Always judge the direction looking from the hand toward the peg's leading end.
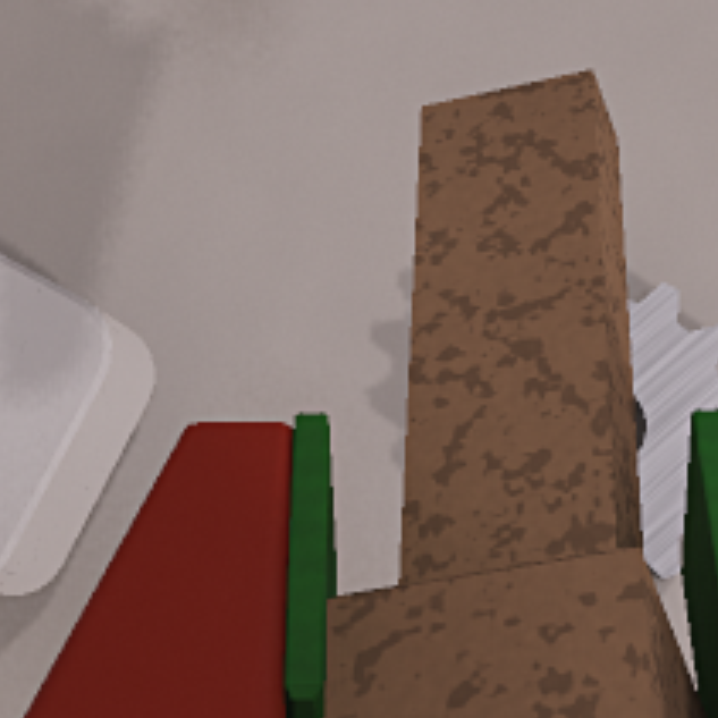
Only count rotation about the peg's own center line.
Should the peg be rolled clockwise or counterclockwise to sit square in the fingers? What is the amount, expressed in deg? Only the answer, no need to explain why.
17 degrees clockwise
